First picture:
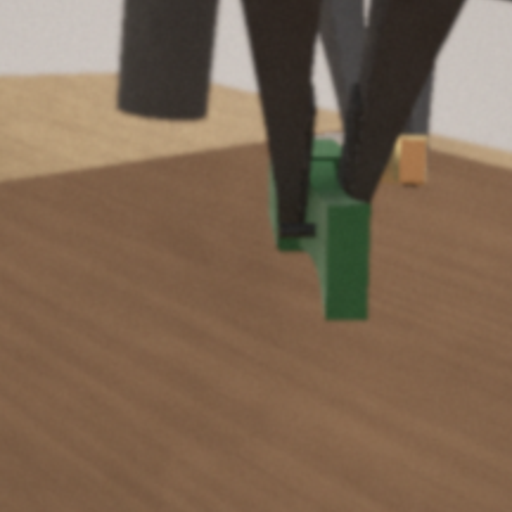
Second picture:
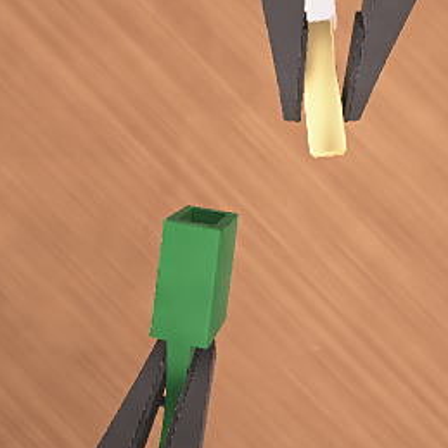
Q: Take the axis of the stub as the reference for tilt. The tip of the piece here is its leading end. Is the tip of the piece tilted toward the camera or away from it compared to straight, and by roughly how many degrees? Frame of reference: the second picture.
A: Toward the camera, 9°
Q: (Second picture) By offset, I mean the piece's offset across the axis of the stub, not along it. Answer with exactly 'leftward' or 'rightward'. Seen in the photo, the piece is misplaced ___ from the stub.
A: leftward
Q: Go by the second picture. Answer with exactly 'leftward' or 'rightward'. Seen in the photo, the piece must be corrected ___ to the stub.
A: rightward
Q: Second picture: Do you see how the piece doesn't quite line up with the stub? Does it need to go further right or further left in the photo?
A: It needs to go further right.
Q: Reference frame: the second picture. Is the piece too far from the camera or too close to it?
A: Too far from the camera, by 7 mm.
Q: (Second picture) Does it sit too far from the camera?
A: Yes.
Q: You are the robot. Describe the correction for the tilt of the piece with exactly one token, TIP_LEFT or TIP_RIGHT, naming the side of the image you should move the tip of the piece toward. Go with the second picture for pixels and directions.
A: TIP_LEFT
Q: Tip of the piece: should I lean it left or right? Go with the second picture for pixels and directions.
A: Left.
